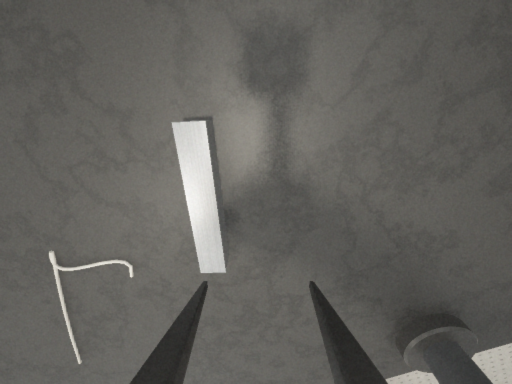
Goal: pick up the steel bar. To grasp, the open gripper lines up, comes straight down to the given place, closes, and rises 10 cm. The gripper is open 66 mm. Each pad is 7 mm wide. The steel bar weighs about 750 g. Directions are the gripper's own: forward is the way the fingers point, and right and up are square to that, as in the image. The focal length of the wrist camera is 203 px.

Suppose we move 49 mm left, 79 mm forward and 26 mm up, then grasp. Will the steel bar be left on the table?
No

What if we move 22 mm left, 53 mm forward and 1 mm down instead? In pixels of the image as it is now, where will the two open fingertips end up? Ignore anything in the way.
[197, 237] and [270, 237]

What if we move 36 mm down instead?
[212, 322] and [304, 322]
